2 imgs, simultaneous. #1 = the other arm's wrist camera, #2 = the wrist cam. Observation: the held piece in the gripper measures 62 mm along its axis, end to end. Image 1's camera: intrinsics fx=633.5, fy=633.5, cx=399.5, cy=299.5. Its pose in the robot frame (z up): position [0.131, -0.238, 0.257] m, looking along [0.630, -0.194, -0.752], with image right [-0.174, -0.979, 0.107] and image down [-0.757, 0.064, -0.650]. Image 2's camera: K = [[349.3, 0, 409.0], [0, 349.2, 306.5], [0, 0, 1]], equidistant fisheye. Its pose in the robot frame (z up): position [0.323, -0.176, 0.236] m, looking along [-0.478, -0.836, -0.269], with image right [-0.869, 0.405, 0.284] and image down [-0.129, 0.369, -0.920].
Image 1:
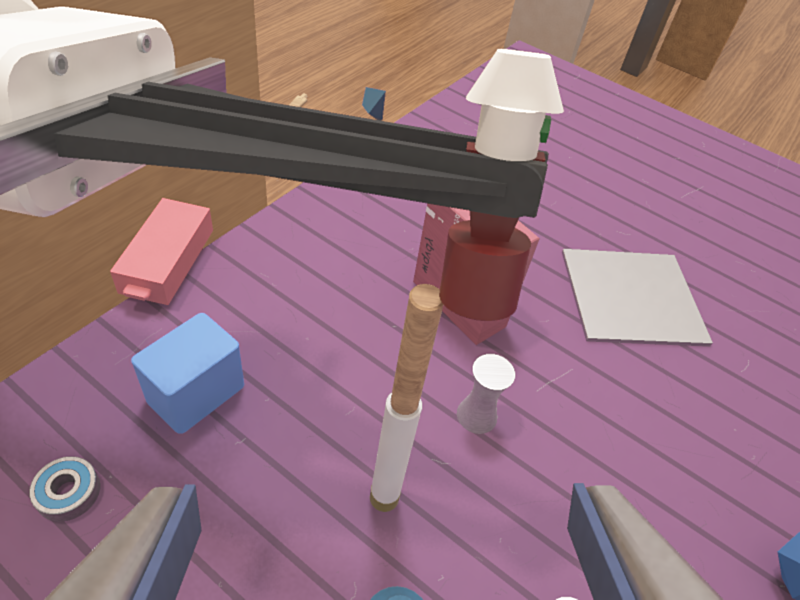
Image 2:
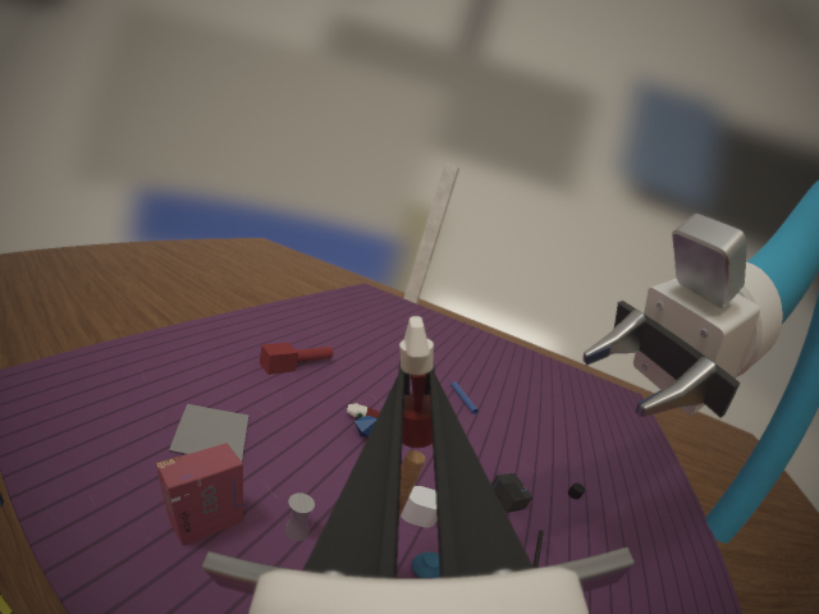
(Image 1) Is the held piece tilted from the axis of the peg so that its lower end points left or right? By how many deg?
Right, 5 degrees
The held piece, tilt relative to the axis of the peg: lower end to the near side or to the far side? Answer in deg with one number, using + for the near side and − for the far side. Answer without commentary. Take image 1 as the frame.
18
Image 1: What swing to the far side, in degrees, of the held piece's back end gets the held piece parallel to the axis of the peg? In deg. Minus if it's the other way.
-18
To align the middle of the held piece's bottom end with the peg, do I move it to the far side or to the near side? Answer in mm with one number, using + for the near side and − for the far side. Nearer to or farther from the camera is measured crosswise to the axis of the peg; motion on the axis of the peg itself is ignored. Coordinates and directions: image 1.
0.0
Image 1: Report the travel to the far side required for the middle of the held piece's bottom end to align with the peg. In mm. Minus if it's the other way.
0.0
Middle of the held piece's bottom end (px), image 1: (477, 300)
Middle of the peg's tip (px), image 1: (427, 295)
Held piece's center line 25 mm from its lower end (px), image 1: (494, 212)
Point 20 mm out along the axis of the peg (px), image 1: (438, 242)
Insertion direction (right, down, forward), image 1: [-0.11, 0.65, 0.75]
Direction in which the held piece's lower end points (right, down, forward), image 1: [-0.10, 0.85, 0.51]
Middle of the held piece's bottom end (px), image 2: (417, 434)
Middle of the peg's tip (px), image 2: (416, 456)
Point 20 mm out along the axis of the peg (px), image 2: (429, 423)
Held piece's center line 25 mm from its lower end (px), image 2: (417, 394)
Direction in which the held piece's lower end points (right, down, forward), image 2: [0.02, 0.93, 0.36]
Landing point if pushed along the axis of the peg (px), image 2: (415, 439)
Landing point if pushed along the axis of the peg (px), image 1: (475, 308)
